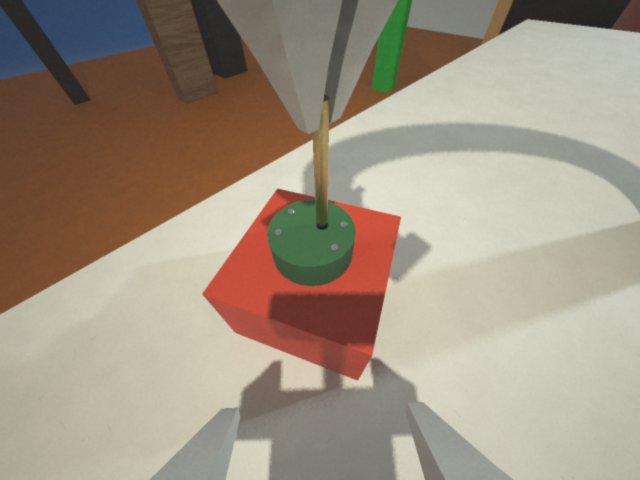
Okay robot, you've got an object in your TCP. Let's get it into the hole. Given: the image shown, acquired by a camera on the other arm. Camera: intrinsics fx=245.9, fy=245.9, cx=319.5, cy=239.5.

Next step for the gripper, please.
It's lined up and straight, so slide it straight in.
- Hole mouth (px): (322, 225)
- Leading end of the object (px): (322, 225)
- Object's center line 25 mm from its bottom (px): (321, 196)
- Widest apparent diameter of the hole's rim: 12 px
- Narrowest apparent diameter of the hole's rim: 9 px
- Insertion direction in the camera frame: [0.02, 0.63, 0.78]
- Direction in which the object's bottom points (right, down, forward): [0.02, 0.63, 0.78]
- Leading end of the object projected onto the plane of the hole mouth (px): (322, 225)
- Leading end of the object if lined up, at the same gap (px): (322, 225)
